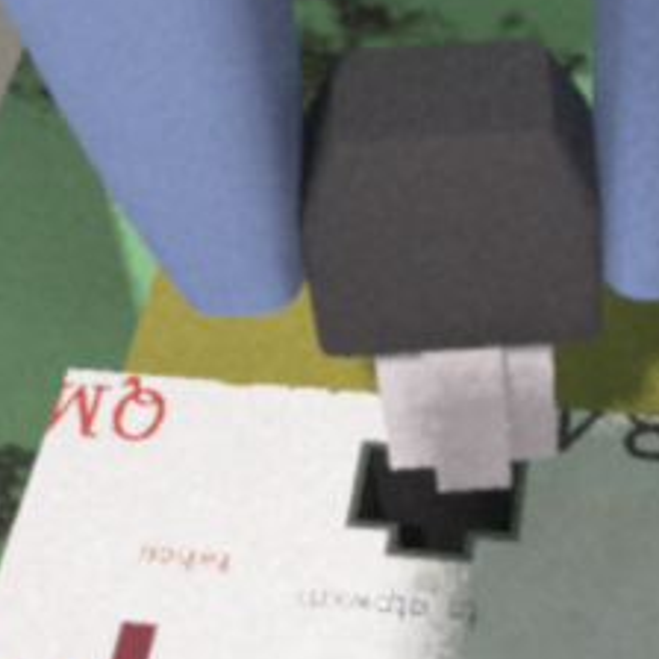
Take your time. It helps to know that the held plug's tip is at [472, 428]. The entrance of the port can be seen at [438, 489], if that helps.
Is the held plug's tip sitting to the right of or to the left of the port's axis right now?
Right
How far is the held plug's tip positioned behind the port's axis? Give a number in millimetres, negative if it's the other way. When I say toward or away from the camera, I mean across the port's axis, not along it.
-2.9
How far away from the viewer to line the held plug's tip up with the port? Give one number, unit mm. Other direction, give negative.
2.9
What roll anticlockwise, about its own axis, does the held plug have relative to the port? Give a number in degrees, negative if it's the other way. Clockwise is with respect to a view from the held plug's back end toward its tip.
8.4
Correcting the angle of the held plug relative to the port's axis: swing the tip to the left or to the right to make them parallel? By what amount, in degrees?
2.9 deg left
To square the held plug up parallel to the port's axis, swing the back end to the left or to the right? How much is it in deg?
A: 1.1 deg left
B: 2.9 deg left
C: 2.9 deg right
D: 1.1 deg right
C
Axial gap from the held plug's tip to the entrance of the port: 11.5 mm
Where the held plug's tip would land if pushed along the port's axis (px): [473, 519]
